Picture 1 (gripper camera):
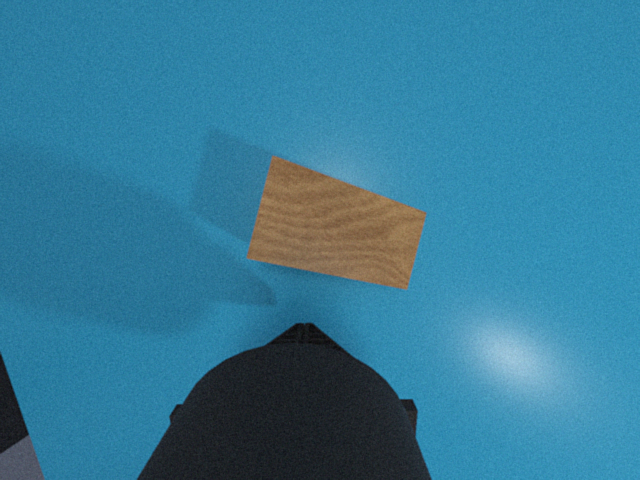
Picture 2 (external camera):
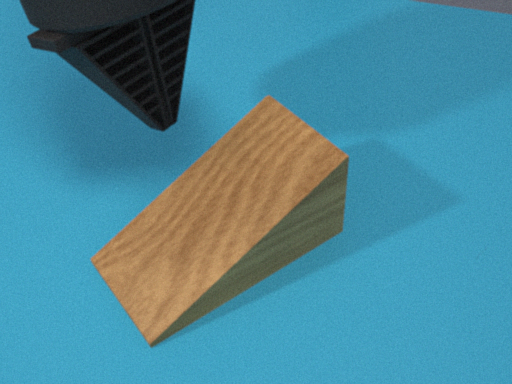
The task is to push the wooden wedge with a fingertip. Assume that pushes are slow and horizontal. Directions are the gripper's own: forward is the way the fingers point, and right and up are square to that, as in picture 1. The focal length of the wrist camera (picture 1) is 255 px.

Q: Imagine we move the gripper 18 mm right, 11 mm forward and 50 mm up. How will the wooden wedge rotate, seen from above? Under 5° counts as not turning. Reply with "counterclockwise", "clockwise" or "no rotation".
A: counterclockwise

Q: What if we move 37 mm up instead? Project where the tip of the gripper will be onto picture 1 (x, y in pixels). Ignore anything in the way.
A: (302, 273)

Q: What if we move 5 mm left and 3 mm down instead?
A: (296, 333)
